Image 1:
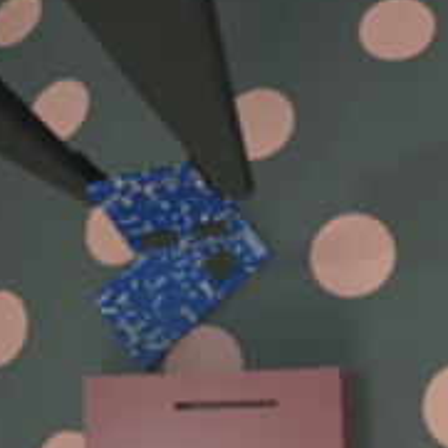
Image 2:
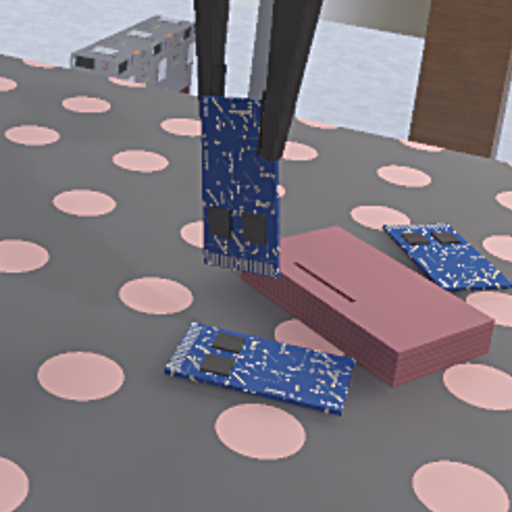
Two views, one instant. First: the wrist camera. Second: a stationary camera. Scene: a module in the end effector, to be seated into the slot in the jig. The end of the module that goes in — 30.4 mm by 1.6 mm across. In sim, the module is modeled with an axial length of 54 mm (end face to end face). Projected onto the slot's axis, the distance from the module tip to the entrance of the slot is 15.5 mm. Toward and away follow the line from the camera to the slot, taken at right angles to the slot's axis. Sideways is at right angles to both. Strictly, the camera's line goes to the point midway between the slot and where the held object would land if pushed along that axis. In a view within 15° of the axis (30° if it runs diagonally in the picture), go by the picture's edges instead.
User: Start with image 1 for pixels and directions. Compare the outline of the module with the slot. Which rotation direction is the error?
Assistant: Counterclockwise
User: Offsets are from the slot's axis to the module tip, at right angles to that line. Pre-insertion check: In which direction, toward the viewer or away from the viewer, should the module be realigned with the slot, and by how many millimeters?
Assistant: Toward the viewer, 24.5 mm
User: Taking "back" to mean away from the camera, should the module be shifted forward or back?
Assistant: forward
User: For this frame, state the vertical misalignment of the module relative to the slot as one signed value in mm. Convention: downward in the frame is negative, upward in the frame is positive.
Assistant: +33.9 mm
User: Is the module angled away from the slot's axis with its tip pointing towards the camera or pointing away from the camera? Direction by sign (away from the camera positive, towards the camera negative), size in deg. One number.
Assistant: 13.5
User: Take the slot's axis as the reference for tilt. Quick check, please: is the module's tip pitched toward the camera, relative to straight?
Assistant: No
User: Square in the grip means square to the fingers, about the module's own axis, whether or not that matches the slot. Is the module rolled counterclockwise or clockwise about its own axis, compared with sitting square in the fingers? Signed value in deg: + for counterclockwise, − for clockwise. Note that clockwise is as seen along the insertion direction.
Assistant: 13.2
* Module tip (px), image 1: (190, 245)
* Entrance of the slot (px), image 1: (224, 405)
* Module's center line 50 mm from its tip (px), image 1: (160, 179)
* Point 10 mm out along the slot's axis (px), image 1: (211, 401)
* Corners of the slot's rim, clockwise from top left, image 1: (174, 402), (276, 399), (277, 407), (174, 410)
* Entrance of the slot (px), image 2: (323, 281)
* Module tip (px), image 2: (240, 270)
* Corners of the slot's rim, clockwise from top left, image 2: (292, 263), (297, 262), (356, 301), (351, 302)
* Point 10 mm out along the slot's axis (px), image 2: (327, 255)
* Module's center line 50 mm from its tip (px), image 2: (238, 111)
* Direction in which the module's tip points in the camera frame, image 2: [0.02, 1.00, 0.08]
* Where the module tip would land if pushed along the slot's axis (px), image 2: (235, 314)
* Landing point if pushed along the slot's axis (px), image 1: (210, 261)
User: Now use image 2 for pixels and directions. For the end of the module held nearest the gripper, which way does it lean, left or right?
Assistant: left
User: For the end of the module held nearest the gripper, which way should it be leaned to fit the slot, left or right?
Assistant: right
